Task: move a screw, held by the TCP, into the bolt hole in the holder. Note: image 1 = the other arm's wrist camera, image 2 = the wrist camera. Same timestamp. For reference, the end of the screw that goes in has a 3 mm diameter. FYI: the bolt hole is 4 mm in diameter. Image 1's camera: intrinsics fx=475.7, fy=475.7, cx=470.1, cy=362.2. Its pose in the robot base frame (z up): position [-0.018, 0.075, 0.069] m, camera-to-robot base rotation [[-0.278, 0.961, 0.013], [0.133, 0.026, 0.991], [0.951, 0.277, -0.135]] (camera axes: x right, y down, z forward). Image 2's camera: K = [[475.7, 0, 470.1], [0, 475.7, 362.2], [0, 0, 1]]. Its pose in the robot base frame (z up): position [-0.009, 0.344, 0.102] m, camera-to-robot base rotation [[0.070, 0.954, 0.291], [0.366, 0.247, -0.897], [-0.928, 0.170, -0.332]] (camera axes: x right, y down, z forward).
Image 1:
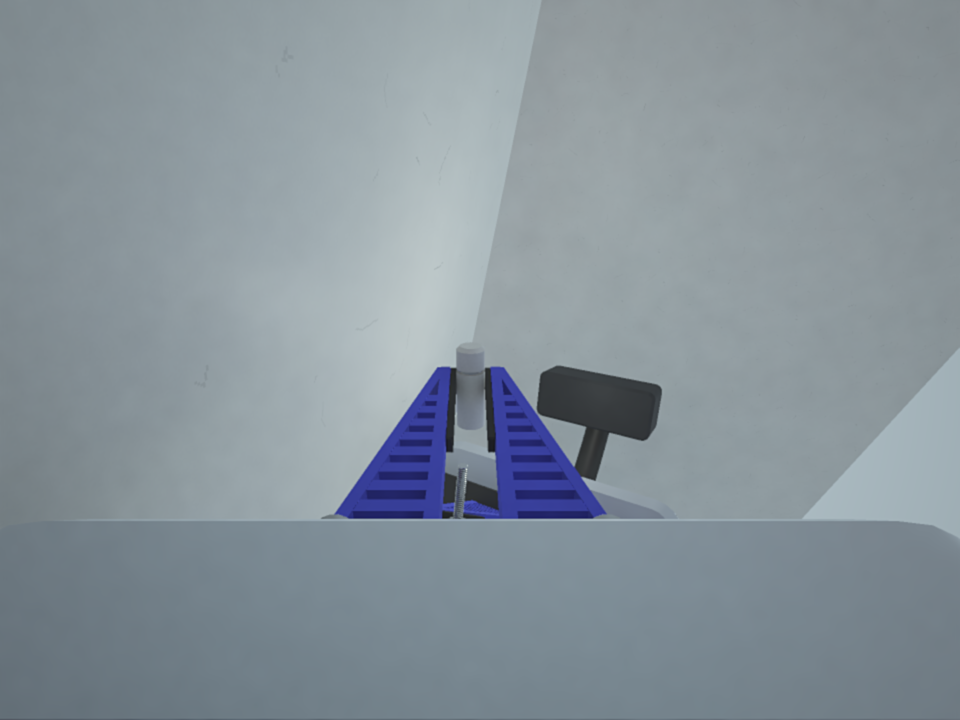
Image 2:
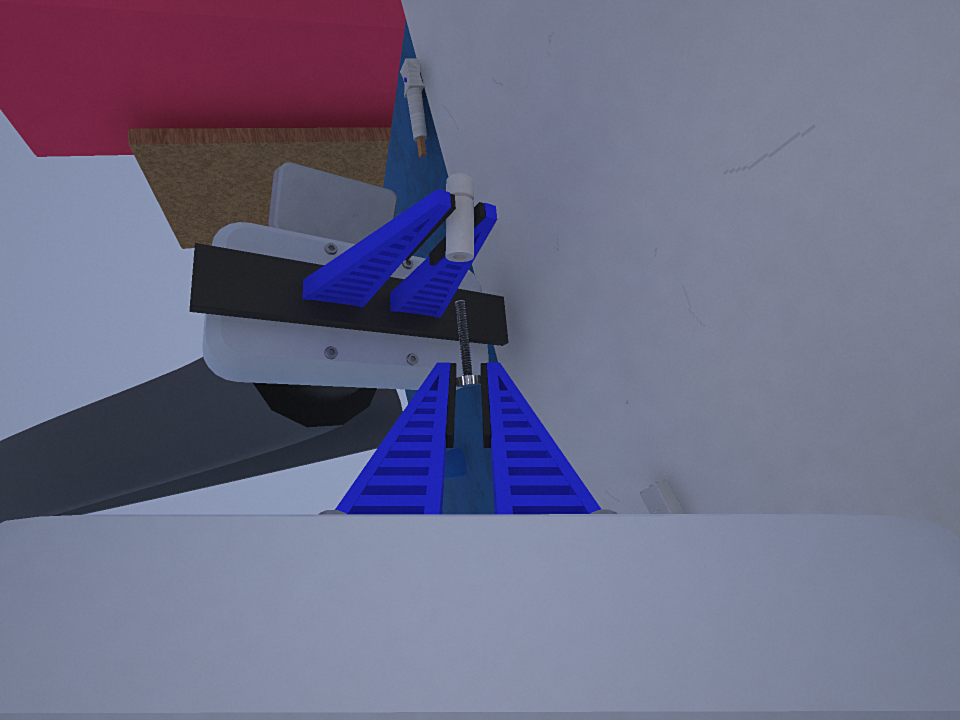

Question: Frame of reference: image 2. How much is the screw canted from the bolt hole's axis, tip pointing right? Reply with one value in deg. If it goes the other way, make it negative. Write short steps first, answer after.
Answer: Tip at (459, 301)
20 mm back along its center line: (467, 369)
If it were straight, that would be at (459, 369)
The difference has a component of 7.5 px right
At about 3.51 px/mm, that's 7.5 / 3.51 = 2.1 mm
Its rear end leans asin(2.1 / 20) = 6° that way, so its tip points left
Answer: -6
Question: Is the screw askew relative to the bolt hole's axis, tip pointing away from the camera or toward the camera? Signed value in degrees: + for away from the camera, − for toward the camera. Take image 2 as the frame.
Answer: 1
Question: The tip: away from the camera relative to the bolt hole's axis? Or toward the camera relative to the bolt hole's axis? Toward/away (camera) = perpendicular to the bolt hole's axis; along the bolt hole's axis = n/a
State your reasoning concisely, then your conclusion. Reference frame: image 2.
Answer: Image 2: tip at (459, 301), bolt hole at (459, 257)
Image 1: tip at (463, 465), bolt hole at (470, 423)
Let g be the gap along the axis, d the offset away from image 2's camera, and s the offset to the right in image 2
s ≈ 0.1 mm
In image 2 it looks 12.6 mm out along the axis: 0.94 g + 0.35 d = 12.6
In image 1 it looks -2.2 mm across the axis (right is positive): -0.5 d - 0.87 s = -2.2
Solving: g = 11.8 mm, d = 4.2 mm
Answer: Away
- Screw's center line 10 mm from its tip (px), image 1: (460, 492)
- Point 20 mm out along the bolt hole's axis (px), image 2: (459, 325)
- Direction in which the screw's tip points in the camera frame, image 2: [-0.11, -0.98, 0.14]
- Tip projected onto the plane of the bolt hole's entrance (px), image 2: (460, 262)
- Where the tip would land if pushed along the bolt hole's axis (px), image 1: (462, 429)
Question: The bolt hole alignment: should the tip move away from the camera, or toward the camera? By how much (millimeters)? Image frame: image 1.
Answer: 3.6 mm away
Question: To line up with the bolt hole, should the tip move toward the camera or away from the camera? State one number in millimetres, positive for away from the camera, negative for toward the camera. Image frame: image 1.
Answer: 3.6
